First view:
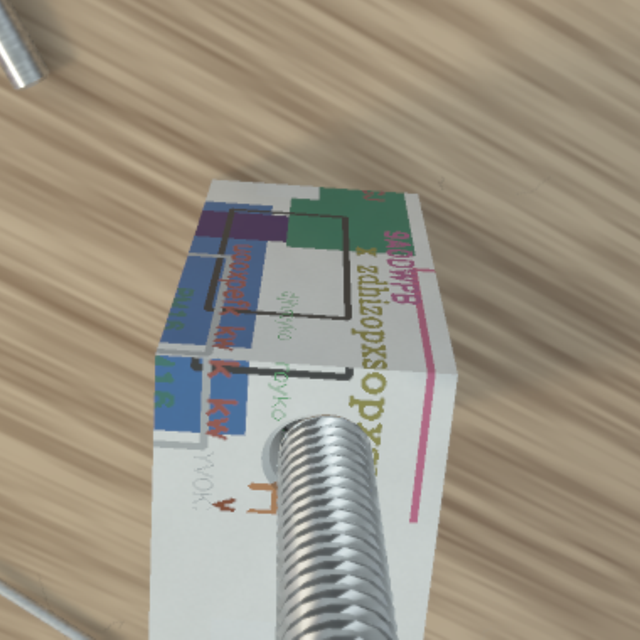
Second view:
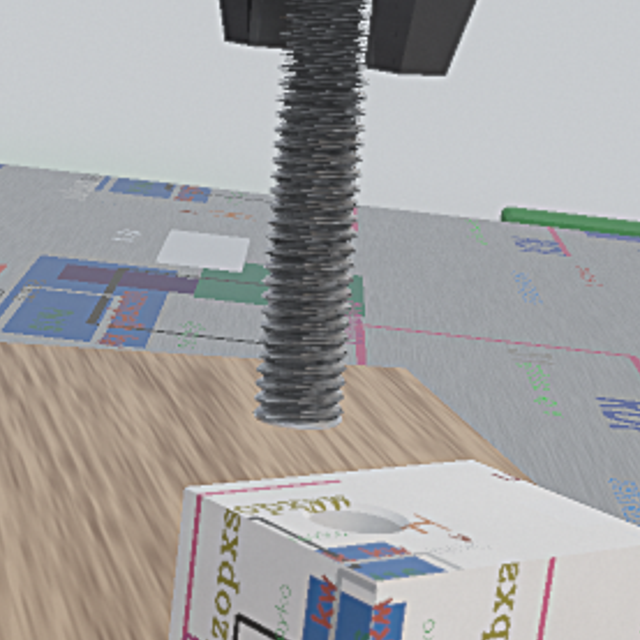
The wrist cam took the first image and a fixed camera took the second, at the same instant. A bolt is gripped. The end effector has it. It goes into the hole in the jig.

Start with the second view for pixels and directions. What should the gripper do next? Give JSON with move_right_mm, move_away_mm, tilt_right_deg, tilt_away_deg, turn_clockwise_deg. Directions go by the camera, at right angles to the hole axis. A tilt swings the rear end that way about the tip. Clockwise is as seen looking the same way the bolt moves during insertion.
{"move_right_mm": 9.3, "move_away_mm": 6.8, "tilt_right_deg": 2, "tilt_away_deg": -1, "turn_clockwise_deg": 0}
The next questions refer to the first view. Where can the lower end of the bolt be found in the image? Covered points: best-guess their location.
(324, 453)
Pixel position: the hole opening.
(313, 460)
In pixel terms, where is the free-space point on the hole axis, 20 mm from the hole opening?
(310, 561)
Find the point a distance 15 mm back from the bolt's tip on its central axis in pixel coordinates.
(330, 534)
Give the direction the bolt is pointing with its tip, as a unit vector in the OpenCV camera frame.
[-0.05, -0.30, 0.95]
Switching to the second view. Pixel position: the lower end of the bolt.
(297, 420)
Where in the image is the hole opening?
(355, 517)
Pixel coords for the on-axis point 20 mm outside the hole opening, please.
(374, 374)
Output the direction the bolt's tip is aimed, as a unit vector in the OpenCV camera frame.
[-0.07, 0.96, 0.27]
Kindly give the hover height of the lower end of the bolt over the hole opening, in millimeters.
14.1
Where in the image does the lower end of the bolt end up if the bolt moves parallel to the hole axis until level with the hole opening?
(285, 522)
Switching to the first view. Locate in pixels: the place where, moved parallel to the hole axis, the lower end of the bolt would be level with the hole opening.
(325, 390)
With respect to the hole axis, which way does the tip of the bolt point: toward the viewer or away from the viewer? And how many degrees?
1 deg away
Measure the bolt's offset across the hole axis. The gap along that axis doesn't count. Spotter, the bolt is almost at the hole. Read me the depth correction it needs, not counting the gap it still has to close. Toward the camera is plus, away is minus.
-11.4 mm
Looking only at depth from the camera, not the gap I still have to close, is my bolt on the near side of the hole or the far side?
It's on the near side.
